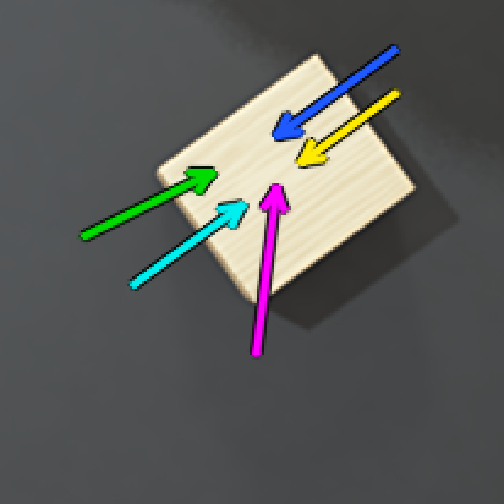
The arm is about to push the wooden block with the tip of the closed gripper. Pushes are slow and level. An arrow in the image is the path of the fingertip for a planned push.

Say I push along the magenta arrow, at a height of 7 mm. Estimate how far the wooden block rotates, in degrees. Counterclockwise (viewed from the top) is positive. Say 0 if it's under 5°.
-10
